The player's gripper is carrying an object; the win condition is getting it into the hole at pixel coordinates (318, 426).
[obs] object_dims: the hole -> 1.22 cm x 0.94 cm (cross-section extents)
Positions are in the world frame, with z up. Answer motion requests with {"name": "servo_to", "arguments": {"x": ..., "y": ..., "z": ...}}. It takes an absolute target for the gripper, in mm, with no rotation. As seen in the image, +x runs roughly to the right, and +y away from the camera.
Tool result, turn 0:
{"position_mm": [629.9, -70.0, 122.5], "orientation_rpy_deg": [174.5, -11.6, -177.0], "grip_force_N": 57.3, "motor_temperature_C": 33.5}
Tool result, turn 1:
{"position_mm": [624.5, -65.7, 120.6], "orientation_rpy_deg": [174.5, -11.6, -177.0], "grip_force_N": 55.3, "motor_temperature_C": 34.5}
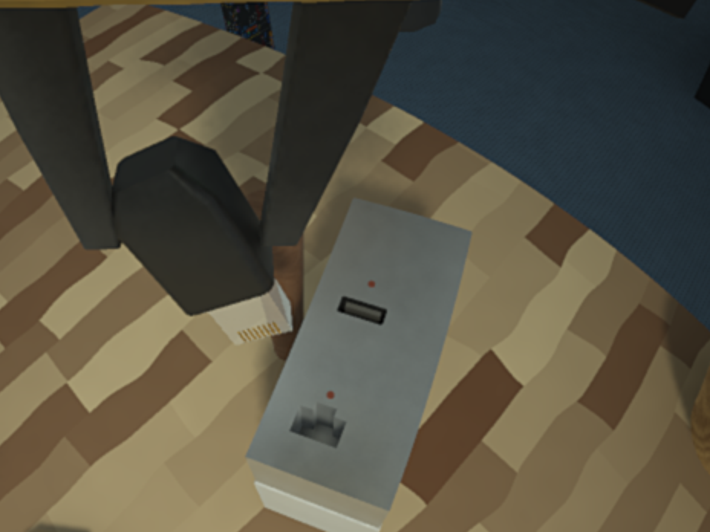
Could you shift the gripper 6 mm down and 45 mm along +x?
{"name": "servo_to", "arguments": {"x": 669.5, "y": -65.7, "z": 114.6}}

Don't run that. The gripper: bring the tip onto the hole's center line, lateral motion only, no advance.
{"name": "servo_to", "arguments": {"x": 634.2, "y": -74.6, "z": 120.6}}
